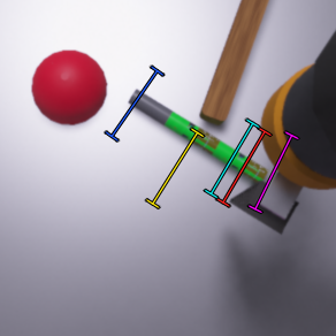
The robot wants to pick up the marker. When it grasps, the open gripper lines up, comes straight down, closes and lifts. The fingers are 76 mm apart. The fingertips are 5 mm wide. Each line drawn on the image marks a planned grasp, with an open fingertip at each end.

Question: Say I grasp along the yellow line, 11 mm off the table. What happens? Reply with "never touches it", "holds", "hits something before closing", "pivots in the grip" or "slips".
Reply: hits something before closing
